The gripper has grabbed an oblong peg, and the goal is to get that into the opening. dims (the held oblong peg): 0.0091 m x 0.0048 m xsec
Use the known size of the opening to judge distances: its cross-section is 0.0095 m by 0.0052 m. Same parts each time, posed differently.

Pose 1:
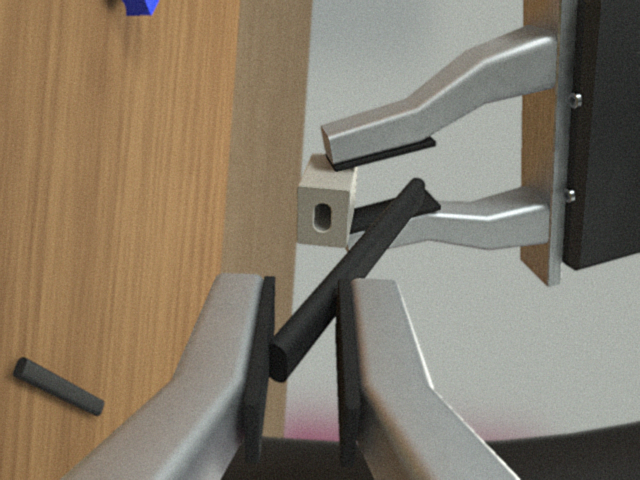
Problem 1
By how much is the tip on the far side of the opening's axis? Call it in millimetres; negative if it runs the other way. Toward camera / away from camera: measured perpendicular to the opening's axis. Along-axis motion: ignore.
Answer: -14

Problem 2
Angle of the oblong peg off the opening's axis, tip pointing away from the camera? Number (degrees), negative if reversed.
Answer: -3

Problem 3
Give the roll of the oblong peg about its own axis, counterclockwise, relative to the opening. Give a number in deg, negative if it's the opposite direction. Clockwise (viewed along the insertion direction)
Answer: -1

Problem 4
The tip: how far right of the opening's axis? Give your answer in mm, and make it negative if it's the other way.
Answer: 26

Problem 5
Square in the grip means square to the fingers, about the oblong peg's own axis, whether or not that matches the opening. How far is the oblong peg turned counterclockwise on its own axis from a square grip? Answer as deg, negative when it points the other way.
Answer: 1

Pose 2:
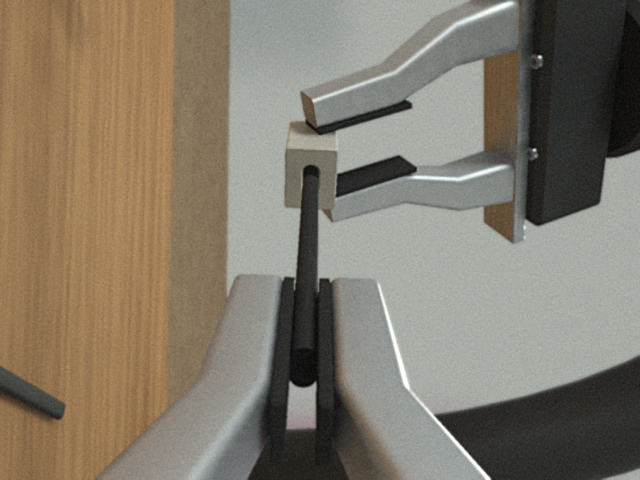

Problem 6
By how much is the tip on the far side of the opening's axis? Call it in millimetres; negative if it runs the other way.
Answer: 0

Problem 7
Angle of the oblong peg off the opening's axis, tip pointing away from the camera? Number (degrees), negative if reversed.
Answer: 0

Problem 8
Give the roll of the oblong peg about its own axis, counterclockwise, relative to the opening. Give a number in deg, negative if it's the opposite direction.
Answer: 0

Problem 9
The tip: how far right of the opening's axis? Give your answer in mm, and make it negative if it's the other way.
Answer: 0

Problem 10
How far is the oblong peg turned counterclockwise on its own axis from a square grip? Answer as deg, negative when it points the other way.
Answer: 0

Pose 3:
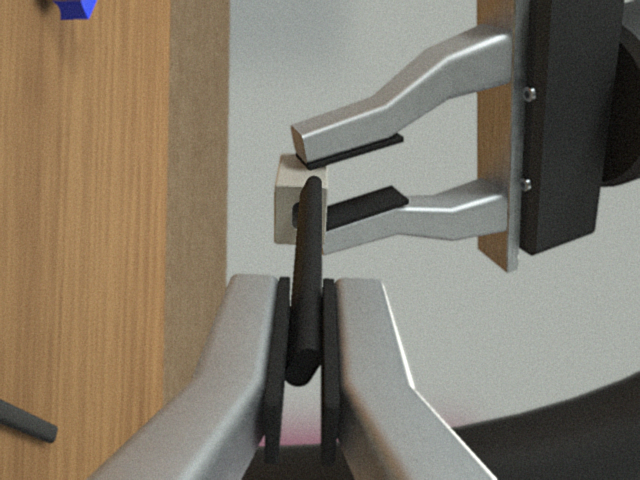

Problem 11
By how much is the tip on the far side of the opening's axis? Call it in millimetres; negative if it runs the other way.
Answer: -9

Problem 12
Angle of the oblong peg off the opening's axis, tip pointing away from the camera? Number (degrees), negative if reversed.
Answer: 0

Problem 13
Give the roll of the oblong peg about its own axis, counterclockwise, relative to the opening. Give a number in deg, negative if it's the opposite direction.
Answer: -24

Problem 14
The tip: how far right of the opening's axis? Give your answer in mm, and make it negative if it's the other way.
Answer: 3

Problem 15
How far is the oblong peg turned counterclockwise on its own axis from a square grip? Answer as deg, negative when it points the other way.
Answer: -24

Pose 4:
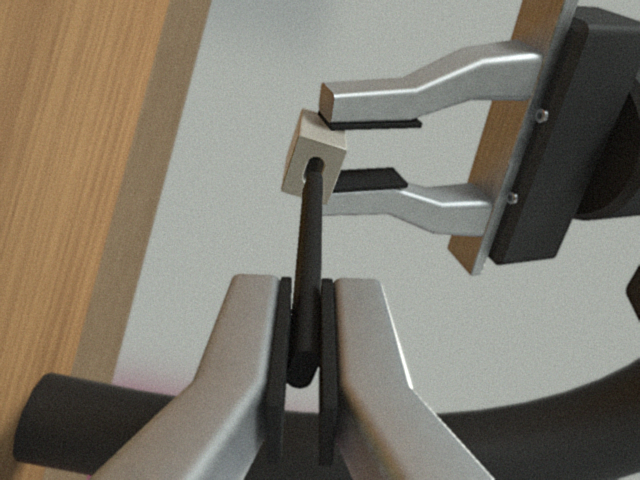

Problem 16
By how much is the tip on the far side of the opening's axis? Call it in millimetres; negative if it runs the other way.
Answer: 0

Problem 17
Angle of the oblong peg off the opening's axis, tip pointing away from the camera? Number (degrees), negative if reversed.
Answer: 0

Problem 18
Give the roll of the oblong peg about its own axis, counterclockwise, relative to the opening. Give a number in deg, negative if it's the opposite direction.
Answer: 0

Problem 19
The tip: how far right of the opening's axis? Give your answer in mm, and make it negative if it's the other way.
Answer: 0

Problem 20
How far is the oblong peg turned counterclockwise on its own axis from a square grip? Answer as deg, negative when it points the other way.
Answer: -16

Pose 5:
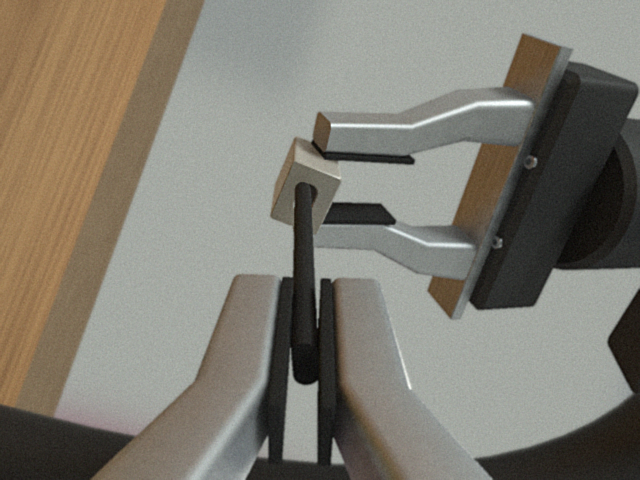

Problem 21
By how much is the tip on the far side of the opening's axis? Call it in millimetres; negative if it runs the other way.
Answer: -2

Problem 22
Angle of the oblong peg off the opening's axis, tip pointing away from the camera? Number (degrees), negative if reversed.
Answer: -1

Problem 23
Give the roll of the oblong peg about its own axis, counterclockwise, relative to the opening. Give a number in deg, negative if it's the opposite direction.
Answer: 26

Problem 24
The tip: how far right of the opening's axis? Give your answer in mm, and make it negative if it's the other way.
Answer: -1

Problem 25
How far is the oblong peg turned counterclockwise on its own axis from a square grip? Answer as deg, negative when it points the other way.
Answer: 6

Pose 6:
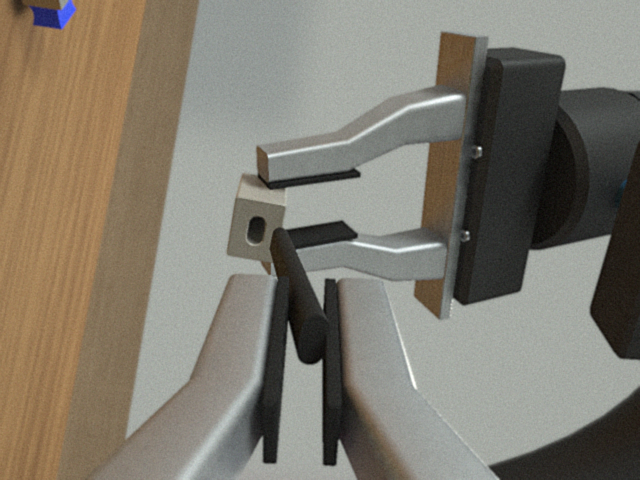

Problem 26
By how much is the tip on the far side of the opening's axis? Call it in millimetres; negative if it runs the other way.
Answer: 1

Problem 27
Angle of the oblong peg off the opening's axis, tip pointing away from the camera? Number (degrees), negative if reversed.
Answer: 10

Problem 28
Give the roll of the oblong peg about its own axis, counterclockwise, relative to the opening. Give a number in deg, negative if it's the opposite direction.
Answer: -1

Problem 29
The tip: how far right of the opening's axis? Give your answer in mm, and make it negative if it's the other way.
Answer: 7

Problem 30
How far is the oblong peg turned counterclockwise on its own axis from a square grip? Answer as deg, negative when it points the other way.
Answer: -9

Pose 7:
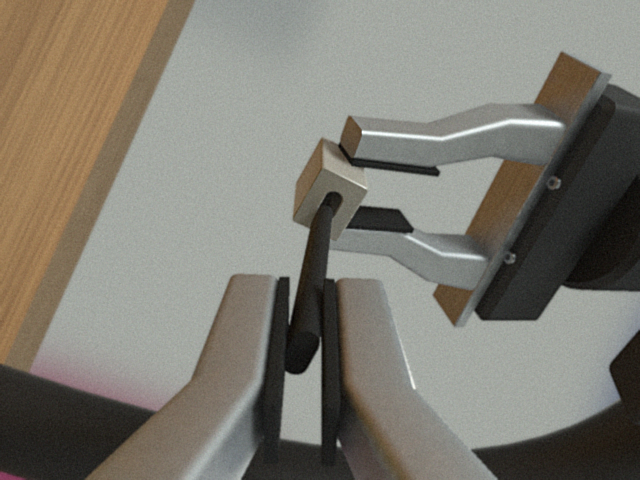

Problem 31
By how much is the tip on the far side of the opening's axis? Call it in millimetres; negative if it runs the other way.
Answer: 4

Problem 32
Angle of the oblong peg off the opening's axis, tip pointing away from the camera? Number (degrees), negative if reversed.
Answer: 9

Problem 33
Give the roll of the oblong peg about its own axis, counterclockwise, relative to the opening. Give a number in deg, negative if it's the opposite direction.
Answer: 3

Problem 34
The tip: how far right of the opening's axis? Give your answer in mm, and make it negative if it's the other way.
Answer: -3

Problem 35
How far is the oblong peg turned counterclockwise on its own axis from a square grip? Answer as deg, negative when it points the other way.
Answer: -23

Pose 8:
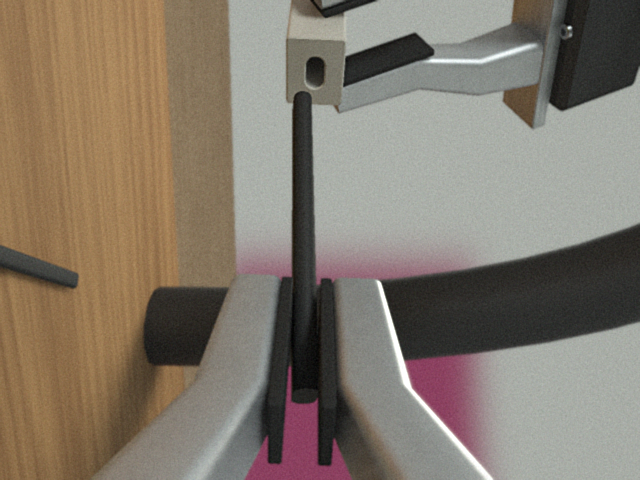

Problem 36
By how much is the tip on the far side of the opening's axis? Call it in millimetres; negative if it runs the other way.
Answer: 2

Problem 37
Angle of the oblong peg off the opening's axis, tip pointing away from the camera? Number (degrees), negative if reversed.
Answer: -11

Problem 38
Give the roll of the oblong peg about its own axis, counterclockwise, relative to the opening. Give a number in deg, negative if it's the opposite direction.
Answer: -5

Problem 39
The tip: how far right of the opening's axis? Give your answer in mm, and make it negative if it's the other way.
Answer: -3

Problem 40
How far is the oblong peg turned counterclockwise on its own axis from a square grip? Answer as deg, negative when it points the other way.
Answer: -5
